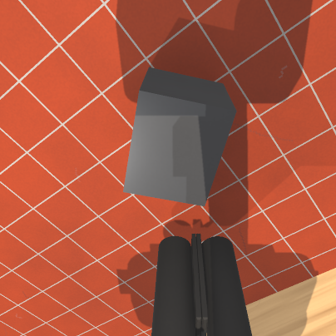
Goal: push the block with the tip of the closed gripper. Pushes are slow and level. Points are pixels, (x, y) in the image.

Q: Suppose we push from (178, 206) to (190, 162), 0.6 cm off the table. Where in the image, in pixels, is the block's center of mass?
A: (175, 134)

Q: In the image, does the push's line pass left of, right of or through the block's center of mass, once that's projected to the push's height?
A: Right of it

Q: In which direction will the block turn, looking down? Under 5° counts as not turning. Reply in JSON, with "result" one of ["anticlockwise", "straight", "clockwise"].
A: {"result": "anticlockwise"}
